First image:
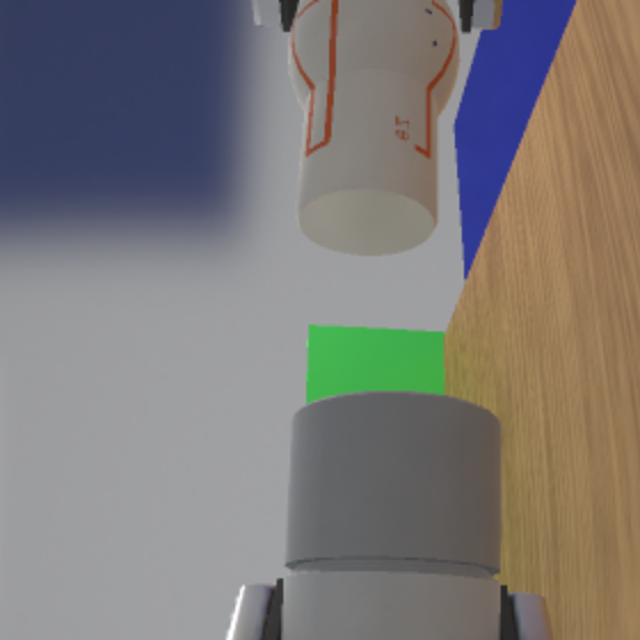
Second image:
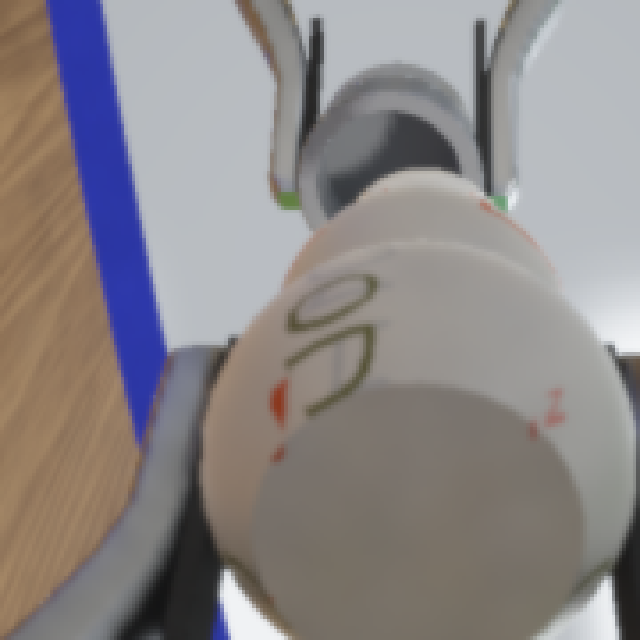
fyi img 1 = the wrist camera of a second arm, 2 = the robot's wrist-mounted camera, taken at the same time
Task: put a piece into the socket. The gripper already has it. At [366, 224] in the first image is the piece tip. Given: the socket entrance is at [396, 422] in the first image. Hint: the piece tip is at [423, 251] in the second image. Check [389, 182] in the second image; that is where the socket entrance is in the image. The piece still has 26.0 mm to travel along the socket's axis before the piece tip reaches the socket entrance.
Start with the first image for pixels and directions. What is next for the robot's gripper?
Shift the piece 4.2 mm to the right and 2.4 mm nearer to the camera. Then slide it straight in.
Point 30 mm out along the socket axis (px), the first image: [402, 188]
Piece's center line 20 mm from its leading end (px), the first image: [371, 99]
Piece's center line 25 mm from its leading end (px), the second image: [422, 322]
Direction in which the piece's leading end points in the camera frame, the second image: [0.02, -0.26, 0.97]
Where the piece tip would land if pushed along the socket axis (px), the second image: [424, 201]
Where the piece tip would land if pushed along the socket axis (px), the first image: [358, 427]
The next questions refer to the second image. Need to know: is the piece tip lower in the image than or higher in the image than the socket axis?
Lower
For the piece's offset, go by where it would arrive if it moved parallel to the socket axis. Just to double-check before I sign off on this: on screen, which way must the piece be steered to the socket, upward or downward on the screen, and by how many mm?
Upward, 2.3 mm
